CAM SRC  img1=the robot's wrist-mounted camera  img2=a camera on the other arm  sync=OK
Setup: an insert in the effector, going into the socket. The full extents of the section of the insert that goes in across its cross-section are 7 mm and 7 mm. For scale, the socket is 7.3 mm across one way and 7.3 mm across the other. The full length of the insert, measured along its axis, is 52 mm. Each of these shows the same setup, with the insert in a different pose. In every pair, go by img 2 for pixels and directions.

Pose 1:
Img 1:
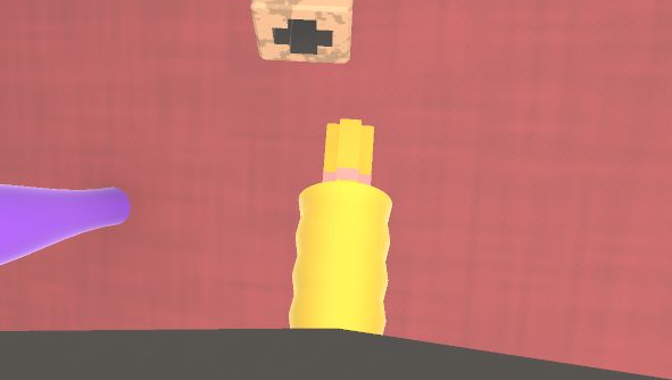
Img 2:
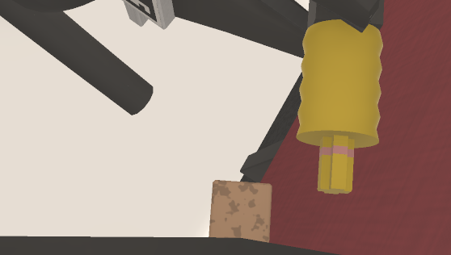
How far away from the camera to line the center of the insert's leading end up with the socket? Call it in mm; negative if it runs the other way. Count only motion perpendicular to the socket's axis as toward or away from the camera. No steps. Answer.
-9.3
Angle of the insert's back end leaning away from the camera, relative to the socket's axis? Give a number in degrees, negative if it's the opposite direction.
-0.9
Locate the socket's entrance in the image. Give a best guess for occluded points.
(241, 186)
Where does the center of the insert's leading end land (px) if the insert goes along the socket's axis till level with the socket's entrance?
(334, 199)

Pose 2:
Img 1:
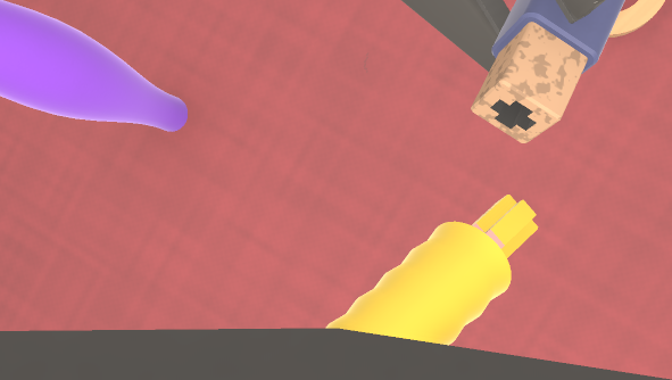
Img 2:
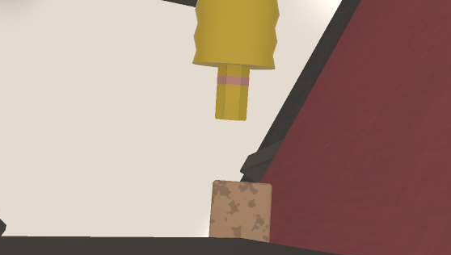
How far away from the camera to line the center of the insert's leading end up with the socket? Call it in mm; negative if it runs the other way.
-6.7
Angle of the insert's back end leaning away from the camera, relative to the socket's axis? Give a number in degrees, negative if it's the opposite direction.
-20.2
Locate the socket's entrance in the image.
(241, 186)
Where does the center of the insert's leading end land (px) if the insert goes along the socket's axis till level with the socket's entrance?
(225, 191)
